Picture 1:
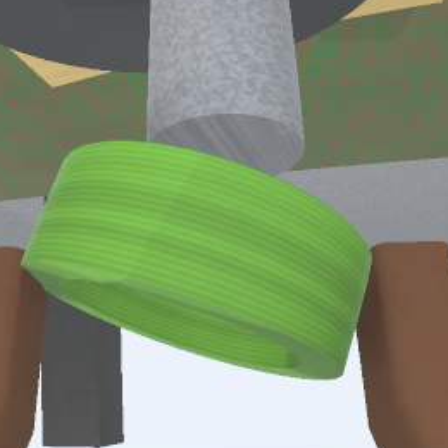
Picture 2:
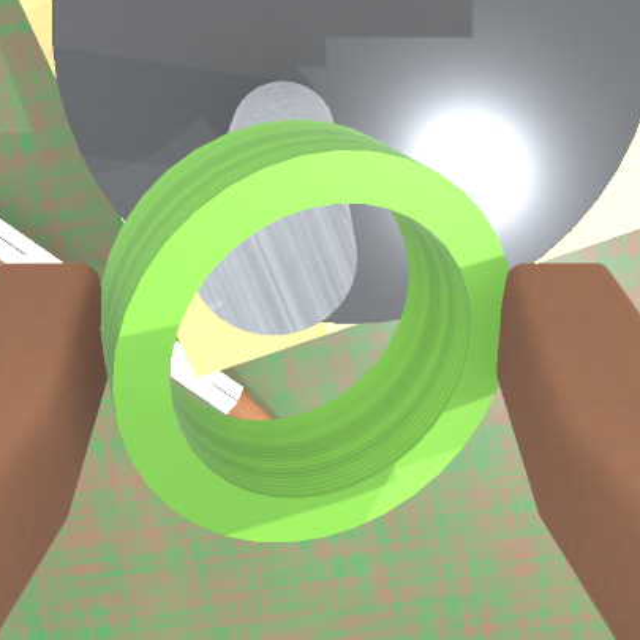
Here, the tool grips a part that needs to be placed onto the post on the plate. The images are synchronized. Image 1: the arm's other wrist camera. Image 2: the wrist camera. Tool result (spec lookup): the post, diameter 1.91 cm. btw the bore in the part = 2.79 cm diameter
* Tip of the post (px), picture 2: [272, 259]
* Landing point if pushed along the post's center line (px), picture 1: [212, 152]
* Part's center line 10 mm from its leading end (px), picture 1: [186, 304]
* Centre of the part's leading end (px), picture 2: [285, 297]

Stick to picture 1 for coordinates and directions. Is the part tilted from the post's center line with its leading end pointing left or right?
Right

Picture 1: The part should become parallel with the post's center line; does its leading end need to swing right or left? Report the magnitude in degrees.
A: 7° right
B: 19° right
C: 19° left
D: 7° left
C
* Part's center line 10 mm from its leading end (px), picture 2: [319, 342]
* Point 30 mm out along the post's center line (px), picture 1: [233, 408]
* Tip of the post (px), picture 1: [225, 153]
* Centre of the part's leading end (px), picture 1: [214, 223]
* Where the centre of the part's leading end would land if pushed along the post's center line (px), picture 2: [286, 261]
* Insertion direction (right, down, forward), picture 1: [-0.01, -0.94, 0.35]

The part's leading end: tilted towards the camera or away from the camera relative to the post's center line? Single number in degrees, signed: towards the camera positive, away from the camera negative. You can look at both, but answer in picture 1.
1
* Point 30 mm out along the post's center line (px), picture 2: [259, 419]
